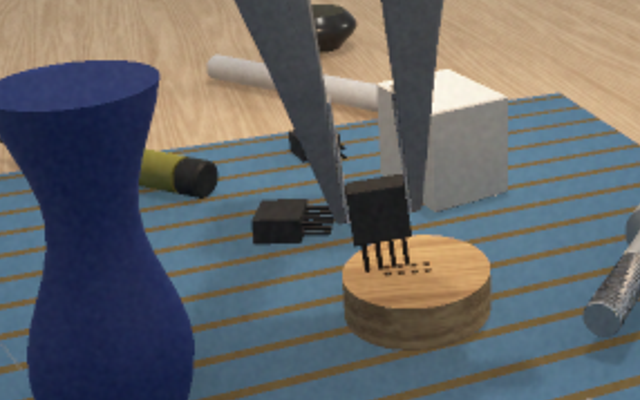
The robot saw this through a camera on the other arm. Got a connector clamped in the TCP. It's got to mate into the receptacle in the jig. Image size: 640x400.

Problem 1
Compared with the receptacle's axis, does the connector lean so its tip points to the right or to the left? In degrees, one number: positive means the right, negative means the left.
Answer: 6

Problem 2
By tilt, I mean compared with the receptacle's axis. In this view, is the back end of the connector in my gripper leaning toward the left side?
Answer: Yes

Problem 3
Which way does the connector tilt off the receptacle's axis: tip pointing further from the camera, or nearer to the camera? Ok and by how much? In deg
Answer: 0°

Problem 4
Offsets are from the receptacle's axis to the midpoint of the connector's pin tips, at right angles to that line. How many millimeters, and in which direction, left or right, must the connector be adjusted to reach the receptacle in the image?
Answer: 5.2 mm, right

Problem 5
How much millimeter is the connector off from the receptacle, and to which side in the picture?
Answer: 5.2 mm to the left

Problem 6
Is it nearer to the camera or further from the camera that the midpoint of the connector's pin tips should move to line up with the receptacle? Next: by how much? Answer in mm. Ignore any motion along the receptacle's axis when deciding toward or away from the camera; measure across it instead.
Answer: further, 0.1 mm

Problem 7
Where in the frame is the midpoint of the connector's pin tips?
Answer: (387, 264)

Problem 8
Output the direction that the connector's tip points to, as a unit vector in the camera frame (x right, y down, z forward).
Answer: [0.10, 0.94, 0.32]

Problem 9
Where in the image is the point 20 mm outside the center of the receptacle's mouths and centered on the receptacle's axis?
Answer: (404, 199)

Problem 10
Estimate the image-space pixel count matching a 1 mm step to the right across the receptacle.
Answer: 3.8

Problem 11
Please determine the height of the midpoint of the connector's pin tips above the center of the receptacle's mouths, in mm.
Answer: 1.7 mm

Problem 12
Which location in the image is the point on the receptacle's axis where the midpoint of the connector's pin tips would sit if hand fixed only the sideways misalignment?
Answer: (406, 262)

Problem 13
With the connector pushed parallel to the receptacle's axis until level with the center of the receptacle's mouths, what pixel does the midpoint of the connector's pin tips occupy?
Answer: (387, 270)

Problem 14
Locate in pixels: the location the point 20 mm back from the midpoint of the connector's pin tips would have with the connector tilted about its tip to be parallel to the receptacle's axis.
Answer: (384, 195)

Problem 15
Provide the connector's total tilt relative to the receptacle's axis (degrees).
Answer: 6°
